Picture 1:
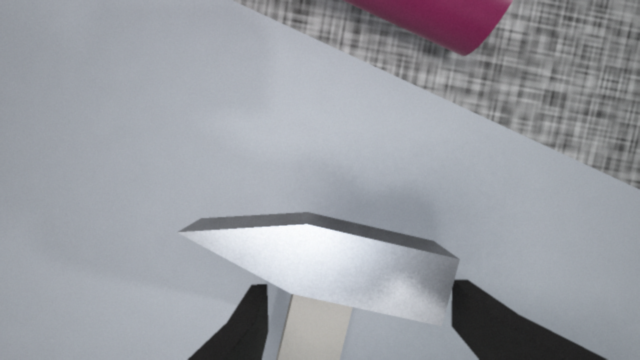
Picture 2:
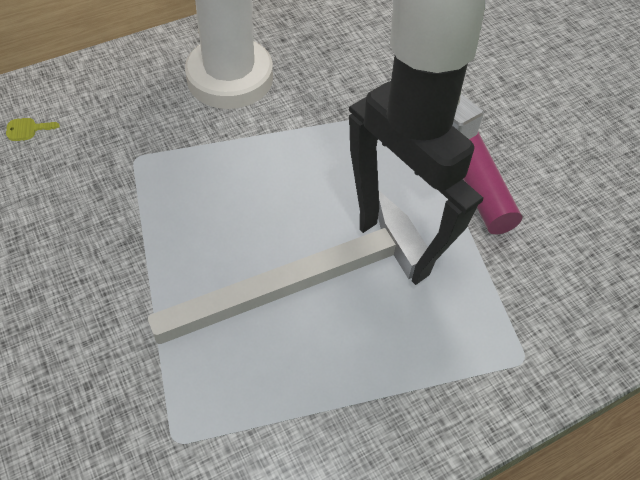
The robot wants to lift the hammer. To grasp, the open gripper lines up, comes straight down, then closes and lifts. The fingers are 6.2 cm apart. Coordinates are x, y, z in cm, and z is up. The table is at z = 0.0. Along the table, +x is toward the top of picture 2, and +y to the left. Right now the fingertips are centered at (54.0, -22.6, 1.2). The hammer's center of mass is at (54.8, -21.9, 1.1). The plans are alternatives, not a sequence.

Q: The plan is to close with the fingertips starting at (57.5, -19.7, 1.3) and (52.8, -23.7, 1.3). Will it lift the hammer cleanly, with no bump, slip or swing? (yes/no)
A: no

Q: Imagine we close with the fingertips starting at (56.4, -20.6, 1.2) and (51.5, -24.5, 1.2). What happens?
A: It's held firmly, and lifts cleanly.

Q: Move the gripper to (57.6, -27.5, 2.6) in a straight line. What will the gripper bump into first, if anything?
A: The hammer
